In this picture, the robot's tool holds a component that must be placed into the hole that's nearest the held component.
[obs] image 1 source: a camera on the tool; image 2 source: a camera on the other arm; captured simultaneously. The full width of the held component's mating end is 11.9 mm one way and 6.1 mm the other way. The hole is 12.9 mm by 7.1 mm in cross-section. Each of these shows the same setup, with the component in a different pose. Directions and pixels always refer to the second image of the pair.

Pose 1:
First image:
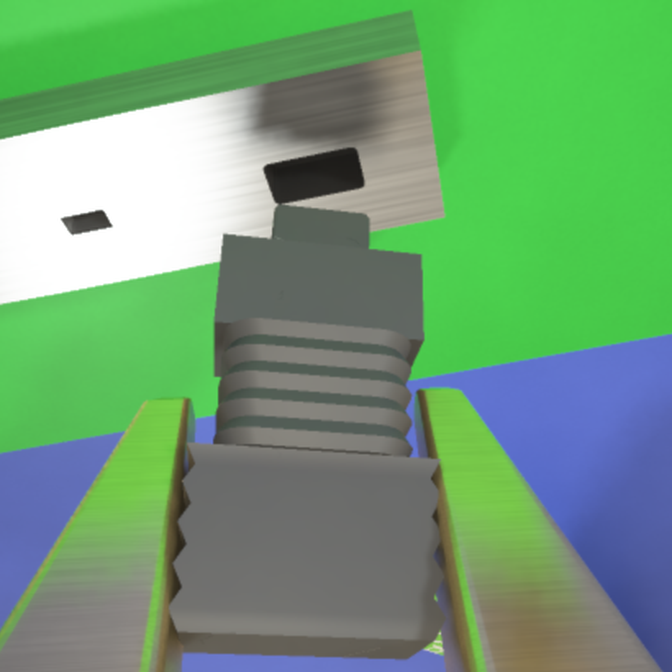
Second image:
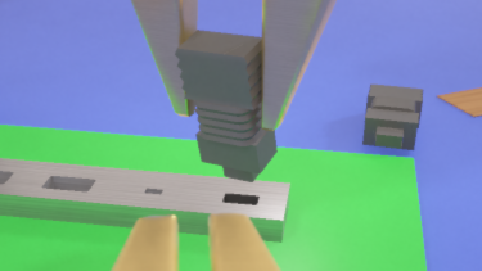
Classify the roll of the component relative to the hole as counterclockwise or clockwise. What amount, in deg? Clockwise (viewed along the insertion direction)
Clockwise, 19 degrees

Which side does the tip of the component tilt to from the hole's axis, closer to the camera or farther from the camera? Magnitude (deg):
Farther, 9 degrees

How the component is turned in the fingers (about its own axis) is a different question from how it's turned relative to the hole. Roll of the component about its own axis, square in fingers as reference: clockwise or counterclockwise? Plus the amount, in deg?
Clockwise, 6 degrees

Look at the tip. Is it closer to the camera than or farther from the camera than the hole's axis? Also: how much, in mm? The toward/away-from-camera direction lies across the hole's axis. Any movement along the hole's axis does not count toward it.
Farther, 0.3 mm

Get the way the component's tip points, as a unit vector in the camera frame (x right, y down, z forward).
[0.13, 0.77, 0.62]

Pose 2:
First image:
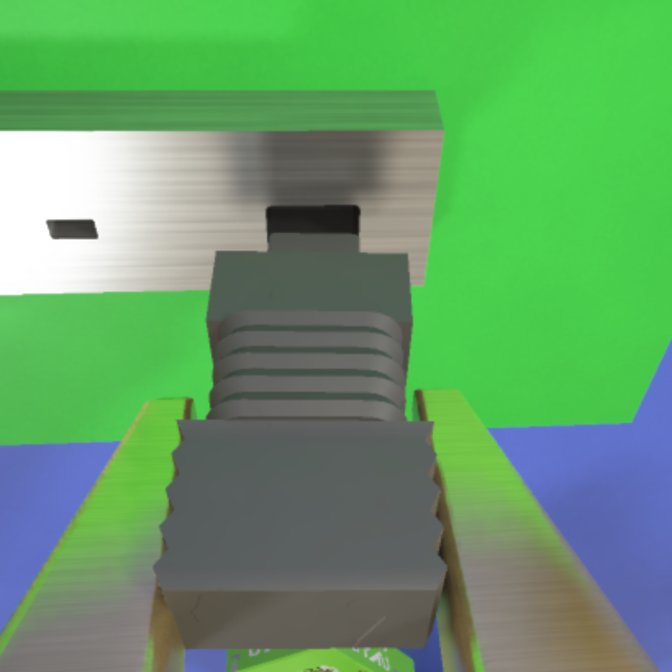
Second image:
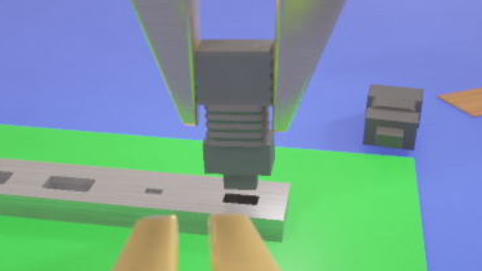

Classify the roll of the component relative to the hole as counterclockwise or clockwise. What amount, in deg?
0 degrees

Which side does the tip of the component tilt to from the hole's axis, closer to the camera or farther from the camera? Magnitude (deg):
Closer, 1 degree

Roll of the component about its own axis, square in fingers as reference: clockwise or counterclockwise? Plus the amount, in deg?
0 degrees

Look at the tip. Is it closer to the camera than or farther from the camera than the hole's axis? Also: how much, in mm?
Farther, 0.3 mm

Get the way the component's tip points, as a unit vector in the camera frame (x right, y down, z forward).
[0.04, 0.87, 0.49]

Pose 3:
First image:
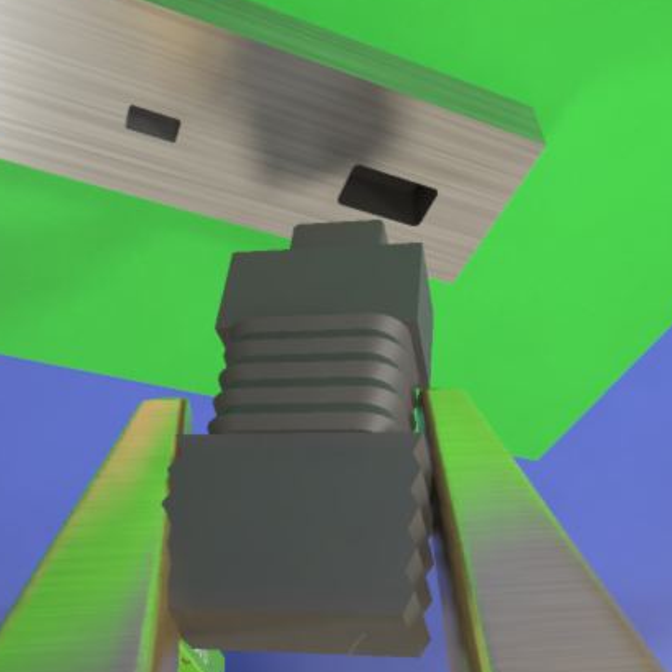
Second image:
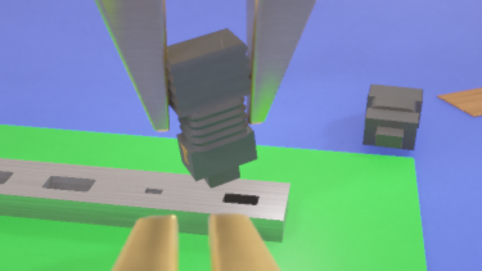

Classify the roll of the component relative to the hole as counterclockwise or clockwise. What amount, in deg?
Counterclockwise, 33 degrees

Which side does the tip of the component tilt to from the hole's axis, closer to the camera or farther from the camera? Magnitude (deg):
Farther, 8 degrees

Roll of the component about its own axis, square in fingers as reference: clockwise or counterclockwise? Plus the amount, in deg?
Counterclockwise, 12 degrees

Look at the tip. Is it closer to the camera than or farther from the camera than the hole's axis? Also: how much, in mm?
Closer, 1.1 mm

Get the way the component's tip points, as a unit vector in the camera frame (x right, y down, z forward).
[0.11, 0.78, 0.61]

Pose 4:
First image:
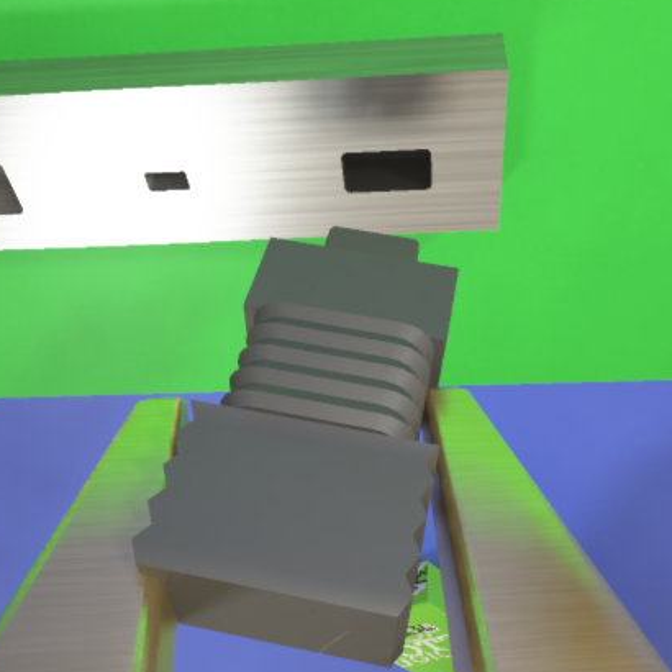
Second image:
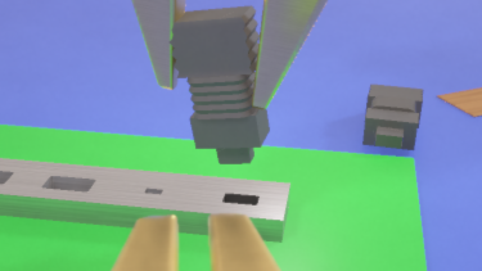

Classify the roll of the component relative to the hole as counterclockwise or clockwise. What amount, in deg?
Clockwise, 6 degrees

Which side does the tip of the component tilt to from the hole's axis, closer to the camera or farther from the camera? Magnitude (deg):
Closer, 1 degree

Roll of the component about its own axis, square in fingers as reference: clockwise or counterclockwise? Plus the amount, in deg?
0 degrees

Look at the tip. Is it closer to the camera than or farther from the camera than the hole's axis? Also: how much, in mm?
Closer, 0.3 mm

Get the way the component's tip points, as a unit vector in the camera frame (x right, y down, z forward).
[0.15, 0.87, 0.47]
